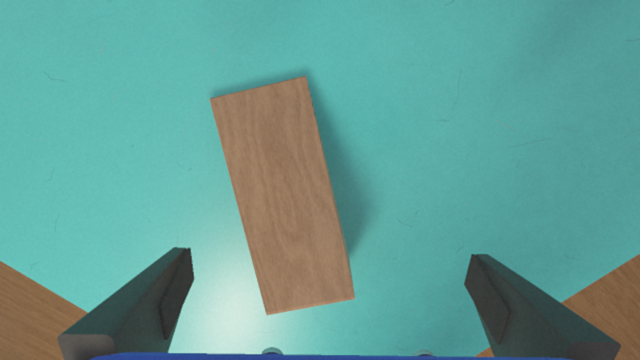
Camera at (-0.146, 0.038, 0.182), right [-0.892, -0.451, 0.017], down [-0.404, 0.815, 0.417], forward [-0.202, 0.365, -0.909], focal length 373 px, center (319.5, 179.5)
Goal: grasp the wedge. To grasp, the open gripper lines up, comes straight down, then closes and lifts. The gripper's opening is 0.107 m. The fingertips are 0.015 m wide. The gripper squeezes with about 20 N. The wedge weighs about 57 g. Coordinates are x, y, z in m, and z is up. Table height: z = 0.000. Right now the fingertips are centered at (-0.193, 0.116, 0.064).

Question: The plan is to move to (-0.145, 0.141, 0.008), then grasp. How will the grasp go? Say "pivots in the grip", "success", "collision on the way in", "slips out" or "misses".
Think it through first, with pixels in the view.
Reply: Open fingertips: (120, 198) and (326, 203)
Their height above the table: 0.008 m
Way in: a finger hits the wedge at (328, 230).
Answer: collision on the way in

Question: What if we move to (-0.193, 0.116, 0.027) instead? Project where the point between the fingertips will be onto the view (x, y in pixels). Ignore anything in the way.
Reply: (328, 217)

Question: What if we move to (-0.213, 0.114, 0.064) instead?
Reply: (379, 279)

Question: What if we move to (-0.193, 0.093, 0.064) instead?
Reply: (361, 219)

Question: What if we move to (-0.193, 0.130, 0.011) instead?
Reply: (314, 222)

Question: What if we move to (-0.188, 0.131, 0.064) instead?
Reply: (304, 289)

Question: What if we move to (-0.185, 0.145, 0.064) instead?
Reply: (282, 310)
